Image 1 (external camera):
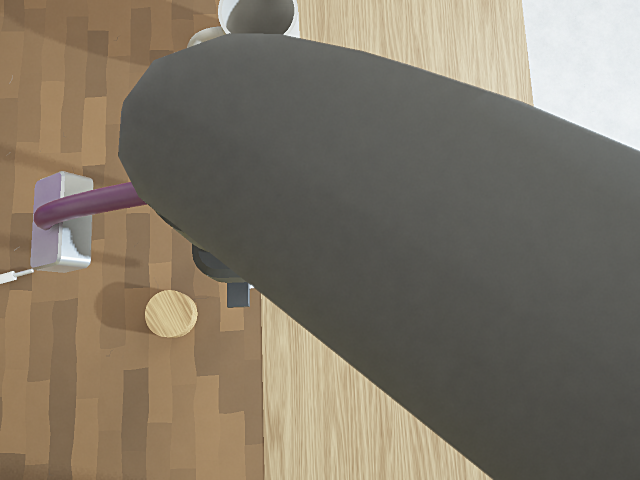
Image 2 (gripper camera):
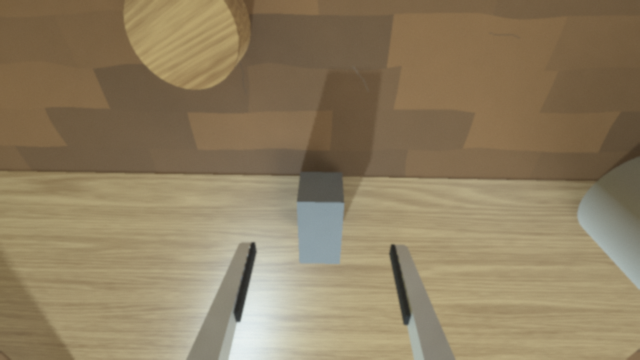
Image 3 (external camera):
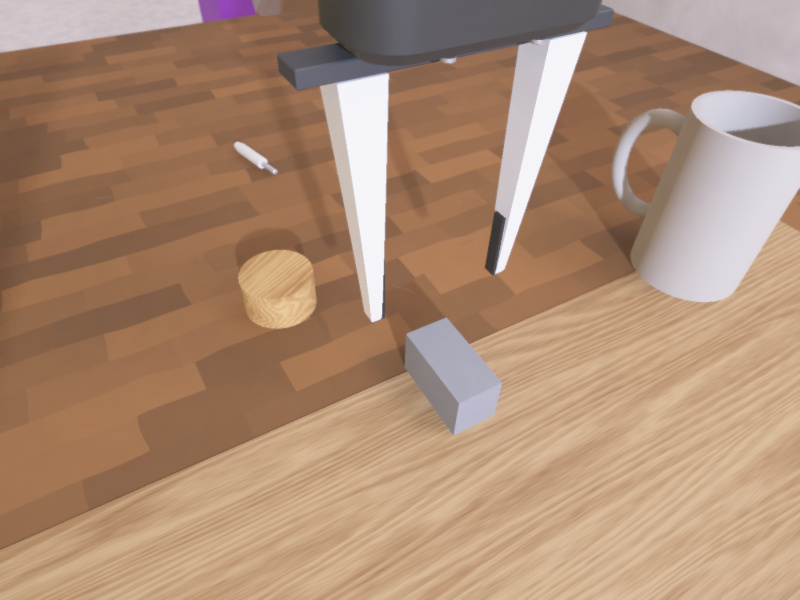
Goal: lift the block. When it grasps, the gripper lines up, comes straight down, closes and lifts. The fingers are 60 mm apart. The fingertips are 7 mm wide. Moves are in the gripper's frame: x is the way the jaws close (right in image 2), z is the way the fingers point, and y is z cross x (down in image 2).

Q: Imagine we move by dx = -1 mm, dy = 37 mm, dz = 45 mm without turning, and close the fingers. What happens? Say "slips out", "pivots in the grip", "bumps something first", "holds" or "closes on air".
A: holds

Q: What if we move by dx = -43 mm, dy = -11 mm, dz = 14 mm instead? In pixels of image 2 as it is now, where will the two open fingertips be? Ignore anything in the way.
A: [166, 205] and [294, 207]

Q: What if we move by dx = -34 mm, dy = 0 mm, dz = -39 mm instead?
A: [140, 328] and [309, 331]
